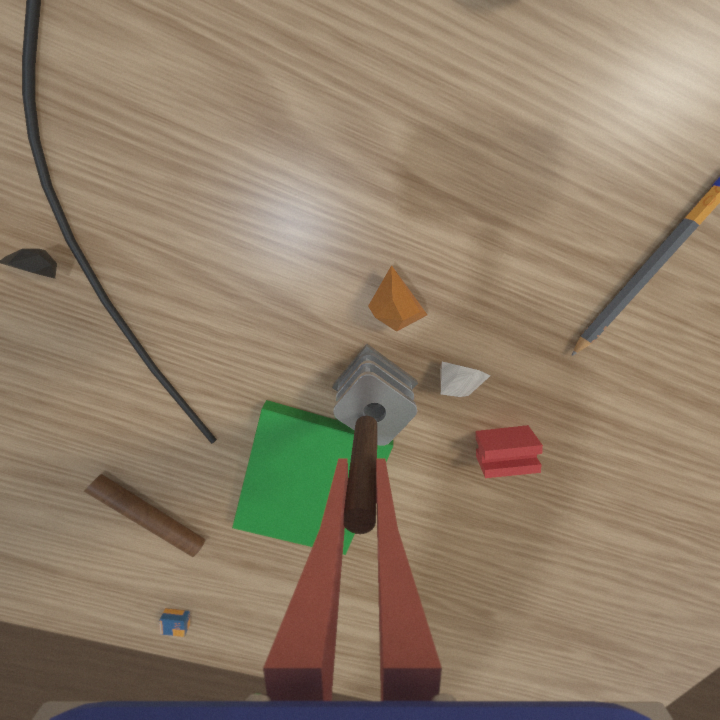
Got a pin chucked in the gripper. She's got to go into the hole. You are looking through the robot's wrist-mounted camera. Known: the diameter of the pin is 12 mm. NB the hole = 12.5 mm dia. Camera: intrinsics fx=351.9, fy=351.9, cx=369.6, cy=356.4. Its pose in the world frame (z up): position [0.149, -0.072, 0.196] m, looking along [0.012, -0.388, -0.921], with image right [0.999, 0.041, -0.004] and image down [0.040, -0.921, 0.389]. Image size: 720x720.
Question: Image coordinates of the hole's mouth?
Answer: [374, 412]
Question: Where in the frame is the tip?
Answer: [366, 425]
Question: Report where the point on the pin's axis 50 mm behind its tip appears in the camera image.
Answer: [361, 490]
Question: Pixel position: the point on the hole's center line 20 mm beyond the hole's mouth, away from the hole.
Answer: [374, 434]
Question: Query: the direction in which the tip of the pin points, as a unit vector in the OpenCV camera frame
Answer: [0.03, -0.34, 0.94]
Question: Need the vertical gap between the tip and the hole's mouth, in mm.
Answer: 5.4 mm
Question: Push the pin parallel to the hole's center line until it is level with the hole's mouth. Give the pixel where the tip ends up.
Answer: [366, 419]
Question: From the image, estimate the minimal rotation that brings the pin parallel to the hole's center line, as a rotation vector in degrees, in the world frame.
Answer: [3, 2, 0]
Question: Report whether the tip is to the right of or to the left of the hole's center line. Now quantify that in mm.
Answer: left, 4.2 mm
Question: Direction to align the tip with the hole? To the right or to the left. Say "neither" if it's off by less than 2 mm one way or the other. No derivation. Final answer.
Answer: right
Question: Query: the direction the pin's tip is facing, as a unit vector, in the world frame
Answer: [0.03, -0.05, -1.00]
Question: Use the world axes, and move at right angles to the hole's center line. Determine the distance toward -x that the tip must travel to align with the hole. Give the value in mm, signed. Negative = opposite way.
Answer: -4.1
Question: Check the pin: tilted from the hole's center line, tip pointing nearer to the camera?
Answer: no
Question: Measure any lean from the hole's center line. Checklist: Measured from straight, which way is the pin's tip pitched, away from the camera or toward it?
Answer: The tip is pitched 3° away from the camera.
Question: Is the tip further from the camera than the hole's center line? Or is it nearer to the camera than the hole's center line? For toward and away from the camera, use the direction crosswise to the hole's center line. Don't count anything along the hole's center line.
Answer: further
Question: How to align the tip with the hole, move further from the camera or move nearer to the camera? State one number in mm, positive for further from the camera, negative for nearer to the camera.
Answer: -4.6
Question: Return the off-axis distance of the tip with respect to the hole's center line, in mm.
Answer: 6.2 mm
